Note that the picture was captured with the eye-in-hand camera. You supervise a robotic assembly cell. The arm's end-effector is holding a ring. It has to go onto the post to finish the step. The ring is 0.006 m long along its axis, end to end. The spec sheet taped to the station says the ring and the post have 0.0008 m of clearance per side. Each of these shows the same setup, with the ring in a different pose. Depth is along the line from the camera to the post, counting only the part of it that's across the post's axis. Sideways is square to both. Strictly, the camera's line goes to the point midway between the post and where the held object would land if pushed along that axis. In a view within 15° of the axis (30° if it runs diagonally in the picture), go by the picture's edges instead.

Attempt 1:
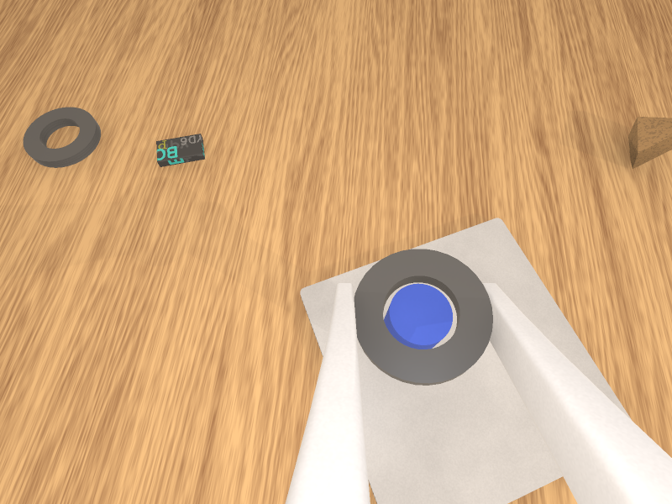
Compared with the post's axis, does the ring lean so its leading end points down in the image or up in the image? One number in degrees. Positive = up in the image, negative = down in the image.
0
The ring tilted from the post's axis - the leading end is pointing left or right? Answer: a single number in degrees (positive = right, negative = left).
+7
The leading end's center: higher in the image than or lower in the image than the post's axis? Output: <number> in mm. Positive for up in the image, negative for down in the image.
-3
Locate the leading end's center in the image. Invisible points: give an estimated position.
(419, 316)
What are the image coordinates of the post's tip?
(421, 313)

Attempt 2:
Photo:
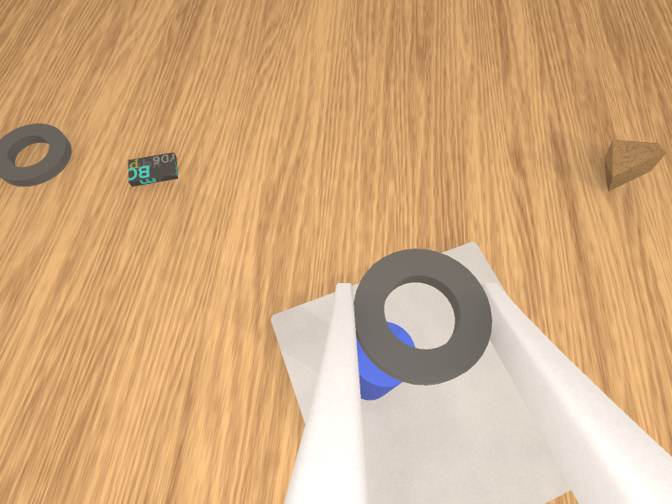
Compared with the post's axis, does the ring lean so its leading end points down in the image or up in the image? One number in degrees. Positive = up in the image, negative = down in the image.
0
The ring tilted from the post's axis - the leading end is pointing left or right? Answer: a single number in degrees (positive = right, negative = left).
+1
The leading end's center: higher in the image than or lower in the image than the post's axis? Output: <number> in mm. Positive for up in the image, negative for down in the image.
+9
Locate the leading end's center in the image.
(418, 316)
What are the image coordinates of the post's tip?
(384, 352)

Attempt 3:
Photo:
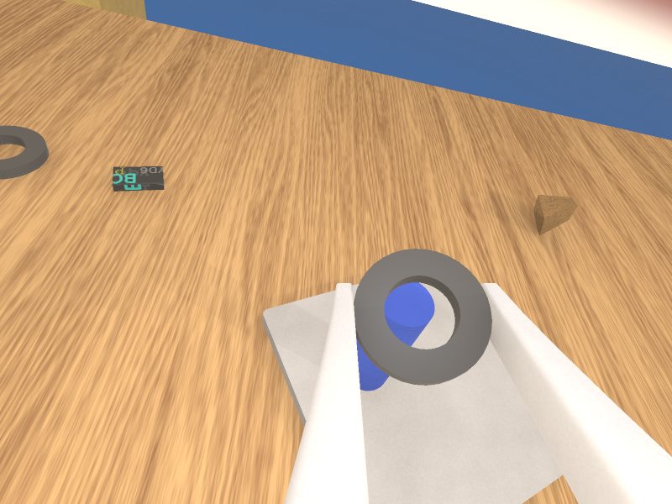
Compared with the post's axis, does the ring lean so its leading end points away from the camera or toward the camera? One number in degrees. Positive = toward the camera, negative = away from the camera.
-21
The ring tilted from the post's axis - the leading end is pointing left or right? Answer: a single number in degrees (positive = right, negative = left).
+1
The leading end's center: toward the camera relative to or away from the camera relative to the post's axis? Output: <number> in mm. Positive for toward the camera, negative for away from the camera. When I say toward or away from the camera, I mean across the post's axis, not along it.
+10
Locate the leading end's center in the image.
(418, 316)
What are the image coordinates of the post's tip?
(405, 300)

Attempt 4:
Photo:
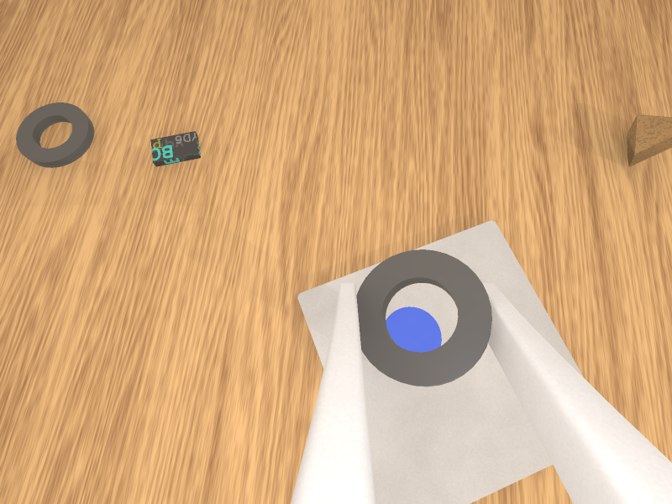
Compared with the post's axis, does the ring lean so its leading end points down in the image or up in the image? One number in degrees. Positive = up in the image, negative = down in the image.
-3
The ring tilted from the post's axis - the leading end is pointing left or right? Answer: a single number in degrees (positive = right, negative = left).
+19
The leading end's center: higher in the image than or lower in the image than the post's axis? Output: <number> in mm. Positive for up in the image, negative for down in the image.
+4
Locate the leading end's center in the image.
(421, 317)
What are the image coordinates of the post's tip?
(411, 336)

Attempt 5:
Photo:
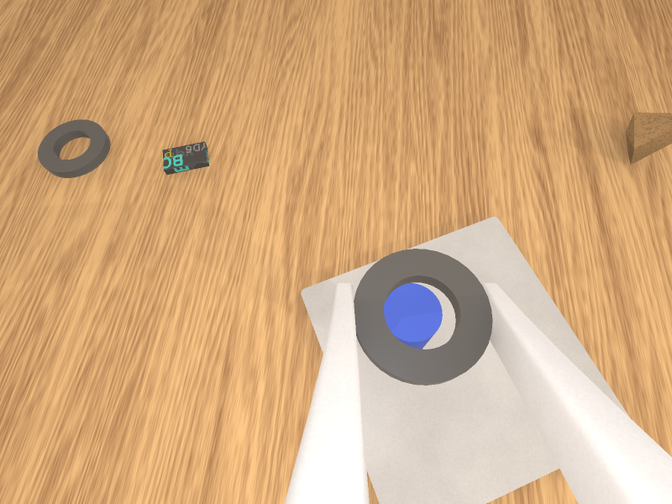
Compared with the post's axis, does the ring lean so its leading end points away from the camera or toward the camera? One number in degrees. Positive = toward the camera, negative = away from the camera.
0
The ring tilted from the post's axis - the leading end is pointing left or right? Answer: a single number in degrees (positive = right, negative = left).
0
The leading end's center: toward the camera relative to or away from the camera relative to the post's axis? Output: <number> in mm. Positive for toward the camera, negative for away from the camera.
+5
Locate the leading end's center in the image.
(418, 316)
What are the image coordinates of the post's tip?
(411, 311)

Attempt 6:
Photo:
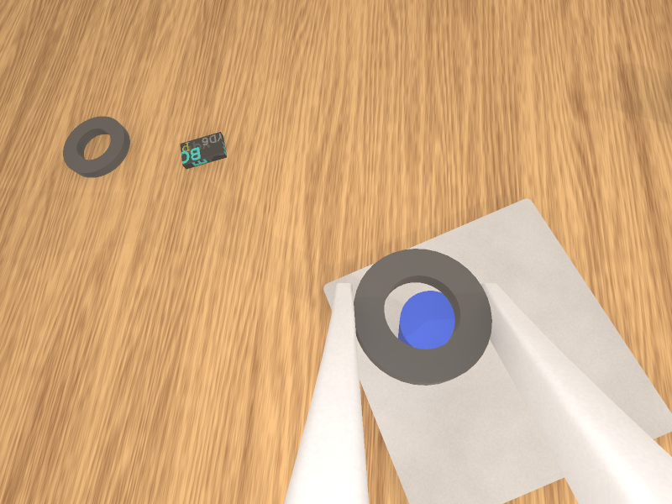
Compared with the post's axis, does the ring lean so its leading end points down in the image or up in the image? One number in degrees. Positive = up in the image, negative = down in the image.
-6
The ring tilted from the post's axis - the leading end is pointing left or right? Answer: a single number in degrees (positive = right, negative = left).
-8
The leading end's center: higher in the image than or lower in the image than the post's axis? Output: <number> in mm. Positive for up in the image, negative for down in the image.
0
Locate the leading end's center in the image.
(418, 316)
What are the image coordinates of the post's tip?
(431, 321)
